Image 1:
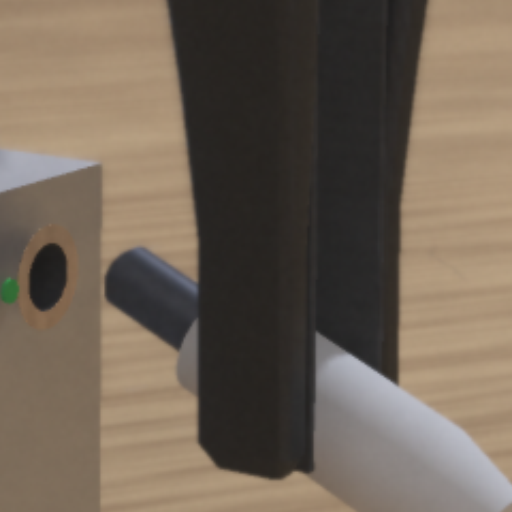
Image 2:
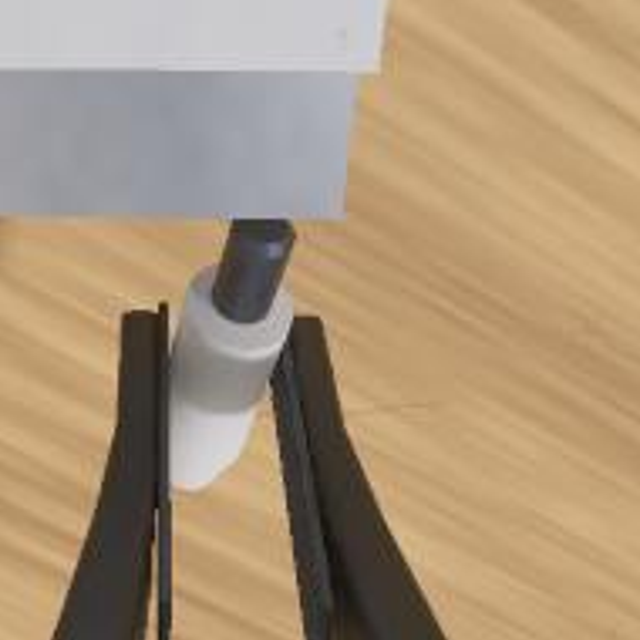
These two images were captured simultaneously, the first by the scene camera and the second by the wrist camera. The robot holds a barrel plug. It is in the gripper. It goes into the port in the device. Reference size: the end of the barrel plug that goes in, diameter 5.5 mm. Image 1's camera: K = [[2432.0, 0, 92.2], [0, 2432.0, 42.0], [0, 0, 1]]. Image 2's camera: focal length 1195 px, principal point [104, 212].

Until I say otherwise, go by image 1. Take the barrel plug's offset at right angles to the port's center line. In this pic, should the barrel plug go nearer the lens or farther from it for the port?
Nearer

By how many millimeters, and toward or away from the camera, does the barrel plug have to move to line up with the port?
3 mm toward the camera.

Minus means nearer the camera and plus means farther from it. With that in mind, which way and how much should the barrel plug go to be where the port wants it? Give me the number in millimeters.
-3 mm

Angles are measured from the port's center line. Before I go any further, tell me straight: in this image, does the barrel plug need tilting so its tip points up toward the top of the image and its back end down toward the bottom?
No

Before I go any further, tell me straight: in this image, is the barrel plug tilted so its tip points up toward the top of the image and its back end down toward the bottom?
Yes

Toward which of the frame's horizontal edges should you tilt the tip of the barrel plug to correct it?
Toward the bottom edge

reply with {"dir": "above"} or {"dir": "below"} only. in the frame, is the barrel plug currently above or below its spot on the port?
{"dir": "above"}

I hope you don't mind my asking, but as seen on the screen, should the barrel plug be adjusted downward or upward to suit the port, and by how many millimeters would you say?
Downward, 2 mm

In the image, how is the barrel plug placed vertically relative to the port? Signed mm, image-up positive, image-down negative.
+2 mm
